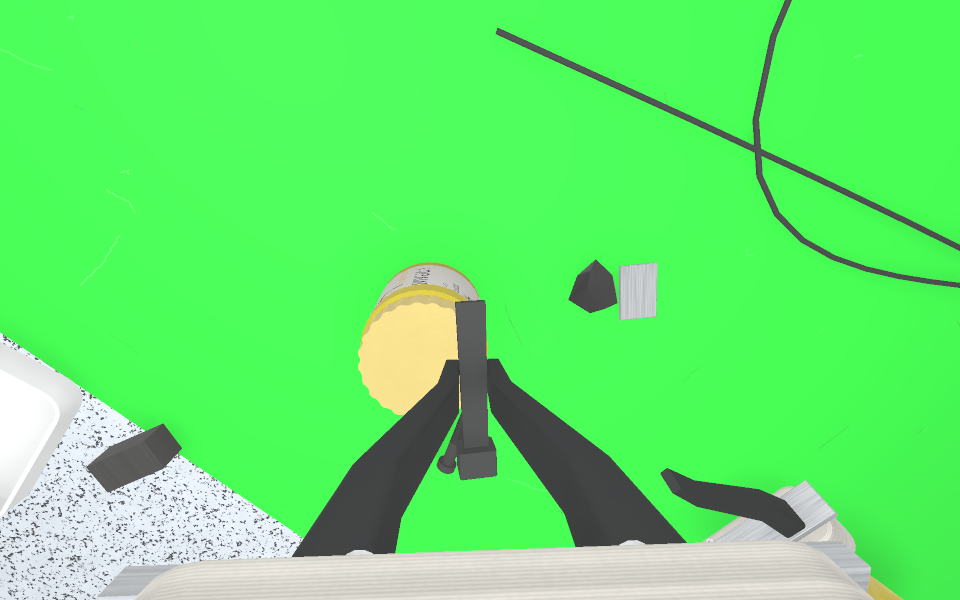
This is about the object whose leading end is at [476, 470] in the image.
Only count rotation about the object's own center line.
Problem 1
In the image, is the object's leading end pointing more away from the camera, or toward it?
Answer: away
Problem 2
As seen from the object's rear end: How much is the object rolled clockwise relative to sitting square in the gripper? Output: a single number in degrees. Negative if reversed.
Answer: -6
